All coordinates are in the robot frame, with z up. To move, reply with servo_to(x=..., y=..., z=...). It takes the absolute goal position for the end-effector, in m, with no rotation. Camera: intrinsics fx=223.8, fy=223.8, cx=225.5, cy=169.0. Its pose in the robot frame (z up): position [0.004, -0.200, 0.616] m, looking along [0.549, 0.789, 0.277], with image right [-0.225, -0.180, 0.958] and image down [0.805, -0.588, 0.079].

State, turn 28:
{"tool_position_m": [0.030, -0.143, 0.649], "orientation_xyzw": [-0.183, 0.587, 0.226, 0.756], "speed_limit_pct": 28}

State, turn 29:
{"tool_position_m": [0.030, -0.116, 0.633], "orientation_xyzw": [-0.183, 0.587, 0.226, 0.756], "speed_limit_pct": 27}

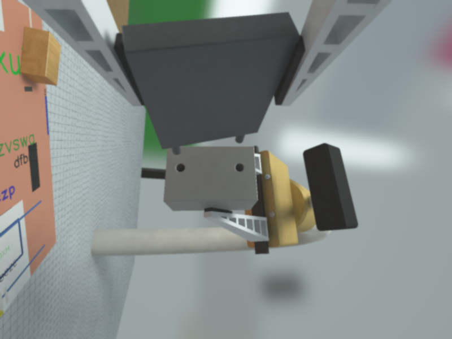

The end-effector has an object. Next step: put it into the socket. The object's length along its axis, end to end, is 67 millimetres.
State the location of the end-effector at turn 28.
[0.030, -0.143, 0.649]
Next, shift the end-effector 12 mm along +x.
servo_to(x=0.042, y=-0.116, z=0.633)
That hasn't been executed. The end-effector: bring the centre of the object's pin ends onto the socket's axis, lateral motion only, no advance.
servo_to(x=0.034, y=-0.123, z=0.633)
